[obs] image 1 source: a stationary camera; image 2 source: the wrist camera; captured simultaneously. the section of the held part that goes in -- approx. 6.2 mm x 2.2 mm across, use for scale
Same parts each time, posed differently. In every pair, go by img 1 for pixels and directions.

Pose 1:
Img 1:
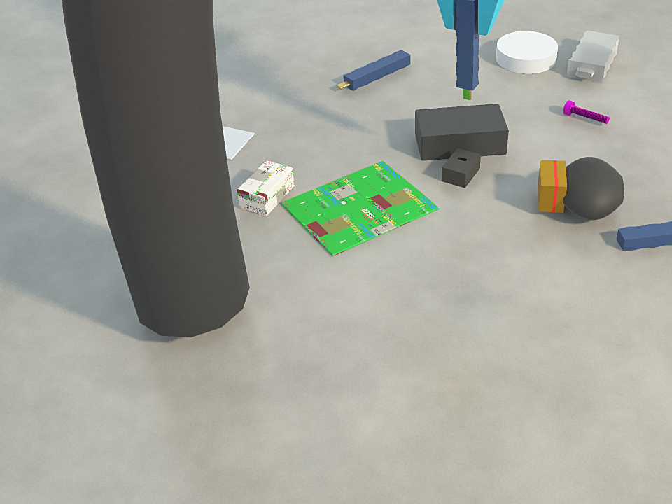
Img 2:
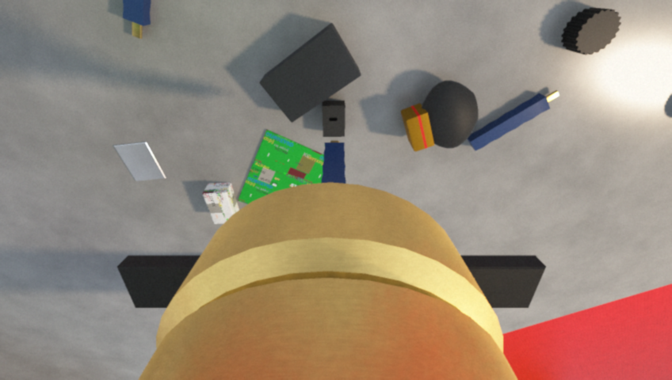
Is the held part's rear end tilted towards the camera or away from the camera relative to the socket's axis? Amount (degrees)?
Away, 1°

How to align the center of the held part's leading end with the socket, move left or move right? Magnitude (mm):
Left, 1.4 mm

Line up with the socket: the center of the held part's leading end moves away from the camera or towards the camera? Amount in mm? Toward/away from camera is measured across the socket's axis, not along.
Towards, 3.2 mm

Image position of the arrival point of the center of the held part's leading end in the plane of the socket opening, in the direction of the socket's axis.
[464, 156]

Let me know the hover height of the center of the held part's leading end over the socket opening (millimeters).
47.9 mm

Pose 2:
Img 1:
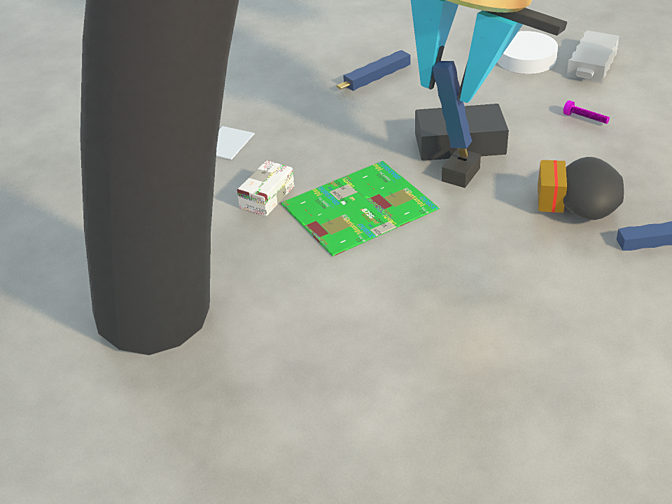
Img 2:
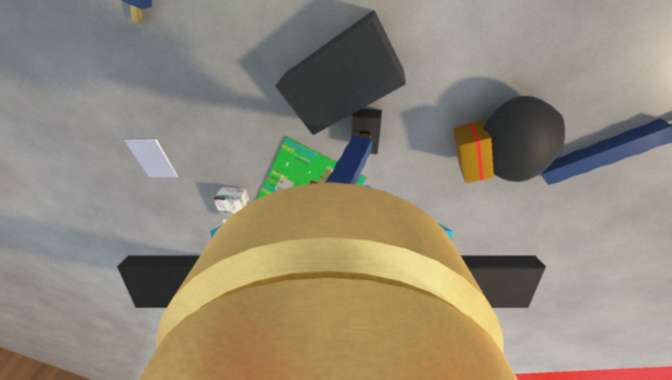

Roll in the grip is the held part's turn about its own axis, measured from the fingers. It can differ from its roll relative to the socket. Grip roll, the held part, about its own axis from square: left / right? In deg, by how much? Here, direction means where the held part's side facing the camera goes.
Right, 1°

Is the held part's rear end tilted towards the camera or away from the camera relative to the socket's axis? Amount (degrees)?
Away, 2°

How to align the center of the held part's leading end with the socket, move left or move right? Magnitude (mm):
Left, 1.3 mm

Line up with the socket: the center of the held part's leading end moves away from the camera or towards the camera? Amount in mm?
Away, 0.2 mm

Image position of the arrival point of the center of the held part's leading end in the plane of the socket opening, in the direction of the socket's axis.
[463, 159]

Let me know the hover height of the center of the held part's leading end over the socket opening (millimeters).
2.5 mm

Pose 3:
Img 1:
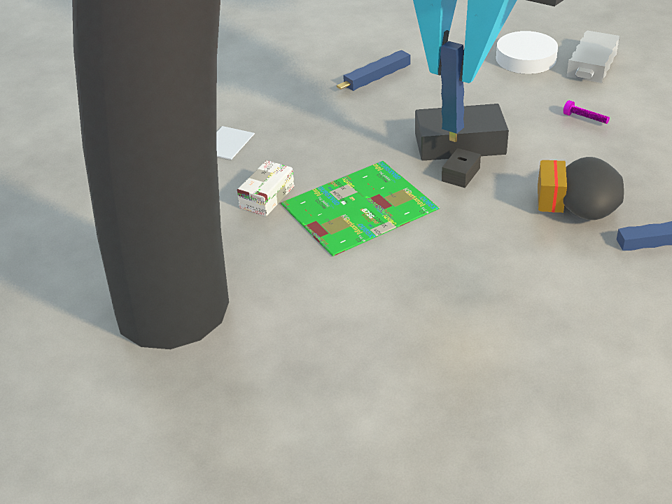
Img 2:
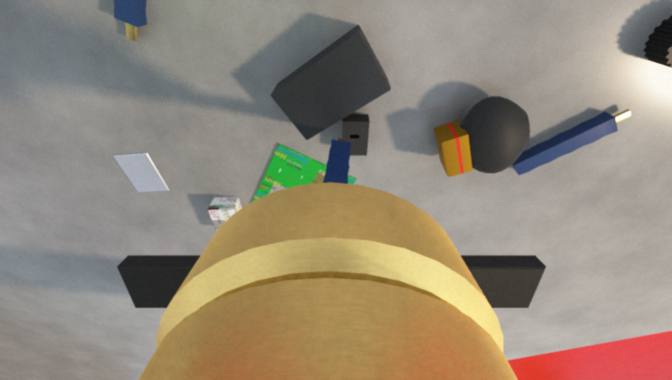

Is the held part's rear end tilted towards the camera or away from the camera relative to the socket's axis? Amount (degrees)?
Away, 2°

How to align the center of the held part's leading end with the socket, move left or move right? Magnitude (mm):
Right, 7.0 mm

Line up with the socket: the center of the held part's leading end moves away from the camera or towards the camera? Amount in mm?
Towards, 6.5 mm

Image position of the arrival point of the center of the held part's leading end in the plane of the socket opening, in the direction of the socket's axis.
[452, 153]

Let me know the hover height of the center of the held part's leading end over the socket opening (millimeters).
11.2 mm

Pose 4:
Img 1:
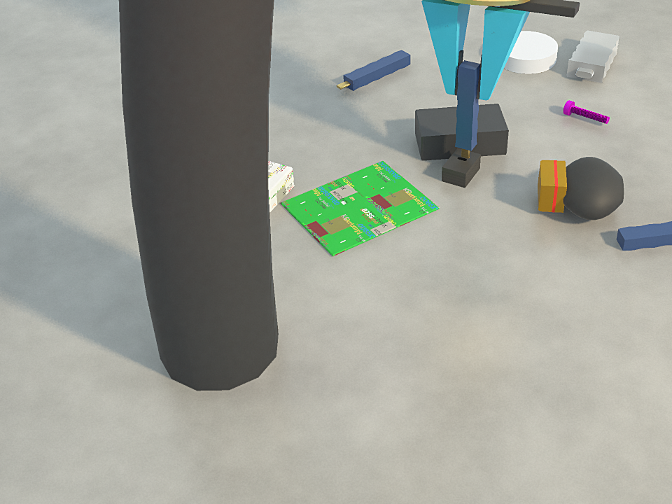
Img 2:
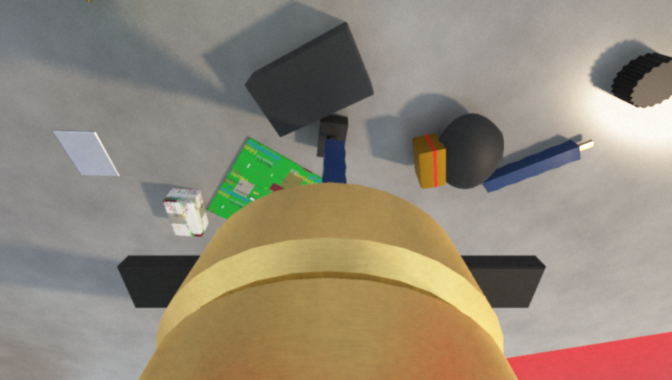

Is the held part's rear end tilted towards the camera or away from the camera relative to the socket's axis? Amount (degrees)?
0°

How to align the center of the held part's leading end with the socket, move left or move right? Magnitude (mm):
Left, 2.2 mm

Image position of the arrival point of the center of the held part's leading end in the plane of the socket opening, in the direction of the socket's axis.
[465, 158]

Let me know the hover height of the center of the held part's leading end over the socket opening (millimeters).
1.5 mm

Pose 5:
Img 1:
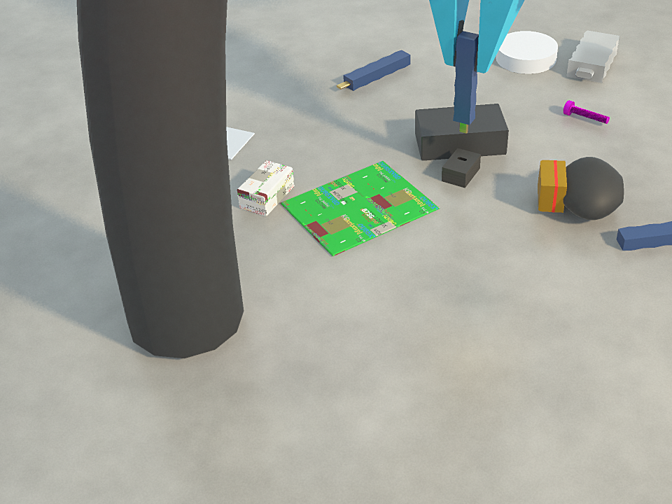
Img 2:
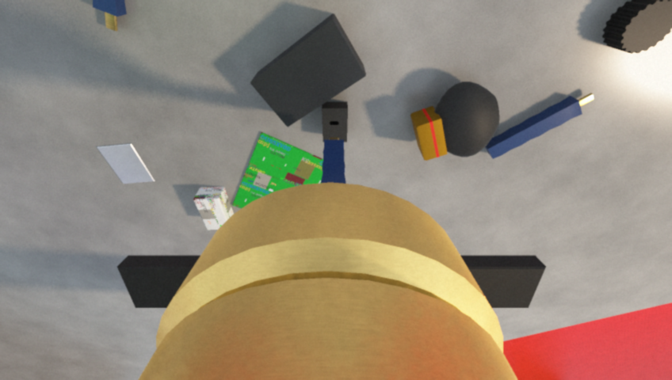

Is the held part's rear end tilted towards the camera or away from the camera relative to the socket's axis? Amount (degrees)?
0°

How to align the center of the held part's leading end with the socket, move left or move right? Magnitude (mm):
0.0 mm

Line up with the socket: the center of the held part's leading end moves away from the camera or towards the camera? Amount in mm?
0.0 mm

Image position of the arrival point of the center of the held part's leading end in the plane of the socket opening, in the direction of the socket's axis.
[462, 158]

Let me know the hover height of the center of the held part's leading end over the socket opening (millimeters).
23.0 mm
